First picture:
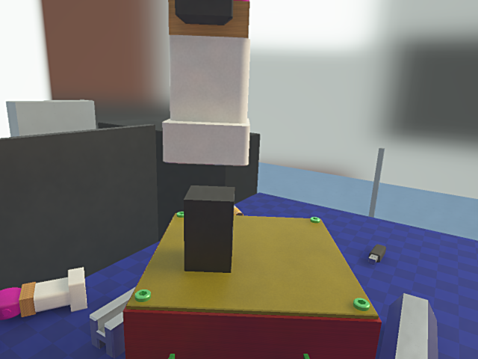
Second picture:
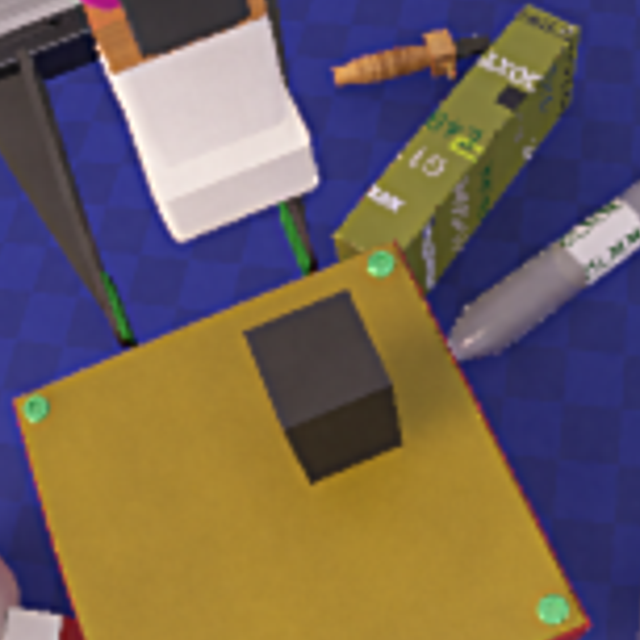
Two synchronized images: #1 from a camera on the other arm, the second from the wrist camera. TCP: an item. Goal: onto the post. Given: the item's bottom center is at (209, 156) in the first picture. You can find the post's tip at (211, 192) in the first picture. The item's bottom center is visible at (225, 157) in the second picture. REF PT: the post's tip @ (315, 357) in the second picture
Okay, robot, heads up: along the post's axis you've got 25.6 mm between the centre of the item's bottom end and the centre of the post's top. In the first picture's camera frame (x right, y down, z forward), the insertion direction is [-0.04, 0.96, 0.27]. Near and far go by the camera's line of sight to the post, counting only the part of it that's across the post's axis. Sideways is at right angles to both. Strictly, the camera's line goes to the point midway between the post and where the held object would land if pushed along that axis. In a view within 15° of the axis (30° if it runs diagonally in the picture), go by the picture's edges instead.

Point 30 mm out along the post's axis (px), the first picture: (212, 132)
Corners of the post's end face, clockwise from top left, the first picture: (191, 185), (234, 187), (233, 201), (183, 199)
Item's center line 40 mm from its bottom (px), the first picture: (211, 41)
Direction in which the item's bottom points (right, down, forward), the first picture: [-0.04, 0.96, 0.27]
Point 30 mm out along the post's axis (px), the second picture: (292, 286)
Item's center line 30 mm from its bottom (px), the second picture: (190, 54)
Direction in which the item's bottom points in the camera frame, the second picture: [0.00, 0.44, 0.90]
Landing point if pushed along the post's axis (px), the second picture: (250, 226)
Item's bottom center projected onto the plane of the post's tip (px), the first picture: (208, 219)
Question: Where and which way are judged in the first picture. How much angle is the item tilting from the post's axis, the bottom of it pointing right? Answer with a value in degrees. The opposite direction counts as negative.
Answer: 0
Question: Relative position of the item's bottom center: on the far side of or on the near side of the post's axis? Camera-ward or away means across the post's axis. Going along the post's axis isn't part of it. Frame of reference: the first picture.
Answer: Near side
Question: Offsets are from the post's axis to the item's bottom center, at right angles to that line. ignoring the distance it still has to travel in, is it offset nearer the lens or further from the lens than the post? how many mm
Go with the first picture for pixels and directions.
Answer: nearer the lens, 34.4 mm
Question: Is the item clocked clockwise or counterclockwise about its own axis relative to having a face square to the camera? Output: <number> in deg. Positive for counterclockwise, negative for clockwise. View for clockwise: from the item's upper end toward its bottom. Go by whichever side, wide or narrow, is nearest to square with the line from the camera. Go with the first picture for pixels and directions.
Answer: -5
